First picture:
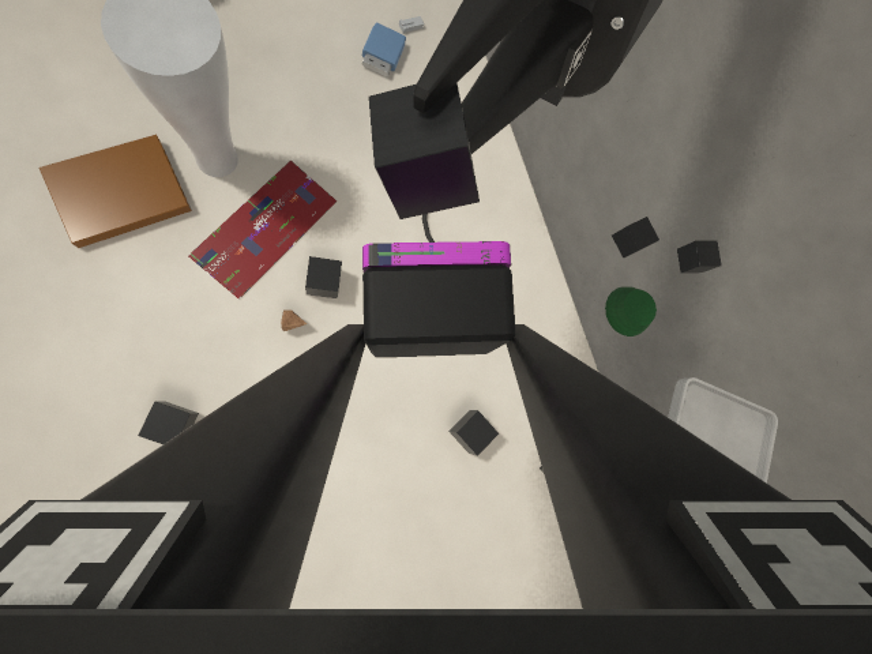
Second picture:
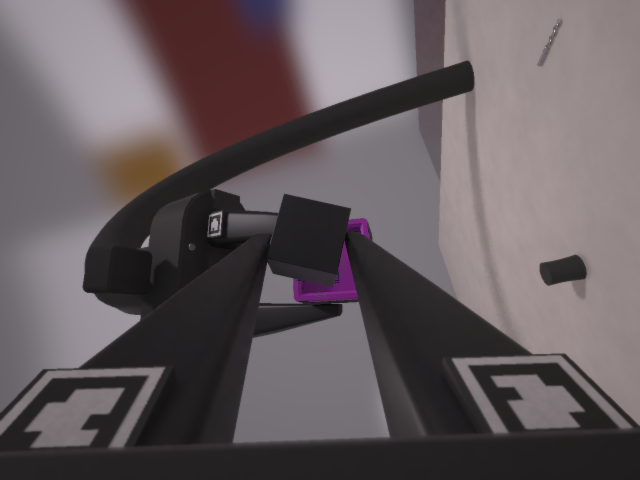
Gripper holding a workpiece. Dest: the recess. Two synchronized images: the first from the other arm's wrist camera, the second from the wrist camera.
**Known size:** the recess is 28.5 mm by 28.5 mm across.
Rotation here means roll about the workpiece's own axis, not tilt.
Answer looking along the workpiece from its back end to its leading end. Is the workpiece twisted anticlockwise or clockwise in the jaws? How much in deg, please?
Clockwise, 14°
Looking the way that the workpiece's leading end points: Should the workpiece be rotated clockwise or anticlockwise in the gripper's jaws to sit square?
Anticlockwise
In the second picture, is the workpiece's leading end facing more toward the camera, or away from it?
Away
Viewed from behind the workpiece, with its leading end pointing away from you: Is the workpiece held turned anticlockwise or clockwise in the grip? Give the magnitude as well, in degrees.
Clockwise, 14°
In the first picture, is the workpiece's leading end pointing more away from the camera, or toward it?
Toward
